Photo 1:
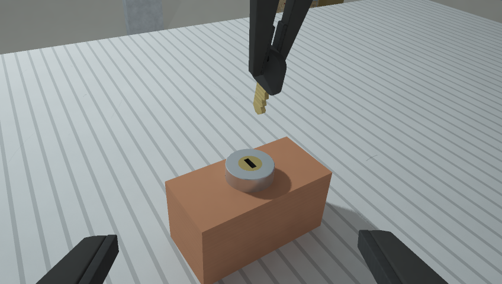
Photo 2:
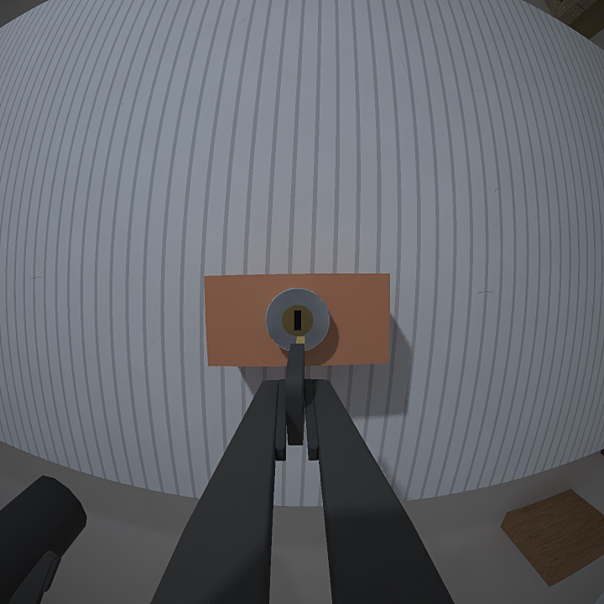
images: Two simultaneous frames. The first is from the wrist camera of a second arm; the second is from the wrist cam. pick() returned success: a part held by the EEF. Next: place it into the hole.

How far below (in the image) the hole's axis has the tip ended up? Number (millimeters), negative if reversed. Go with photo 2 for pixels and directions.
+3.6
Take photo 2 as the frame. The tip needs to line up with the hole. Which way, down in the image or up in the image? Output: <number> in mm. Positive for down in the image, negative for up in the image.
-3.6
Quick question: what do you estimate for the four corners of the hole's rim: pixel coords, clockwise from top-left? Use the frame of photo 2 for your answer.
[293, 310], [301, 310], [301, 330], [294, 330]
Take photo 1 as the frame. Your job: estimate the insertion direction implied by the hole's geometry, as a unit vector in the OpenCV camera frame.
[-0.04, 0.81, 0.58]
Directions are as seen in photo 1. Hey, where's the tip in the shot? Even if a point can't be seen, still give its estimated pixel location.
[258, 112]
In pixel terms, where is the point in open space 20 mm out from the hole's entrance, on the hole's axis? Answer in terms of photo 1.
[251, 136]
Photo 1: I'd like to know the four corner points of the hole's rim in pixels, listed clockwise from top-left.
[243, 160], [248, 158], [256, 166], [252, 168]
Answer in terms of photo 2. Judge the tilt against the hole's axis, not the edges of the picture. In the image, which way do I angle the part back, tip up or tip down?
Tip down
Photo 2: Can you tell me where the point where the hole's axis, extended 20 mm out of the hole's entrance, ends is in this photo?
[298, 326]
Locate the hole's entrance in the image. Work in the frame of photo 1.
[250, 163]
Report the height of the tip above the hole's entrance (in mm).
37.5 mm
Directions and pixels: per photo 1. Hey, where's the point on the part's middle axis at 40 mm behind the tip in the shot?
[270, 51]
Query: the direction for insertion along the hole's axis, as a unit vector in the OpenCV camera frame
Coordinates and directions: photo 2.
[-0.02, -0.08, 1.00]
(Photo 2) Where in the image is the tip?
[301, 344]
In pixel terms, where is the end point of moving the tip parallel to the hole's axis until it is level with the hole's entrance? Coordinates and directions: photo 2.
[299, 328]
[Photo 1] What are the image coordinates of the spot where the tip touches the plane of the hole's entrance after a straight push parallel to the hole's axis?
[254, 166]
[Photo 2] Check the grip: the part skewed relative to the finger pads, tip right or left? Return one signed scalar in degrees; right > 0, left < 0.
+4
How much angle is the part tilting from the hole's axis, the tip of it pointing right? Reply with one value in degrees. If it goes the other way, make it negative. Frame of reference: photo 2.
+4
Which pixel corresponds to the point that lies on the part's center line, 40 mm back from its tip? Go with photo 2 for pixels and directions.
[294, 415]
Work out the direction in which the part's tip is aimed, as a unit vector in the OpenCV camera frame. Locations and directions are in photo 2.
[0.04, -0.31, 0.95]
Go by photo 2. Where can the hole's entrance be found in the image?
[297, 320]
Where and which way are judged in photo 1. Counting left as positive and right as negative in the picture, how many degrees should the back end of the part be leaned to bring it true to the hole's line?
5°
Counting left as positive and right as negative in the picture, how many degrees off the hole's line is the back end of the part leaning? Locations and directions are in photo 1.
-5°
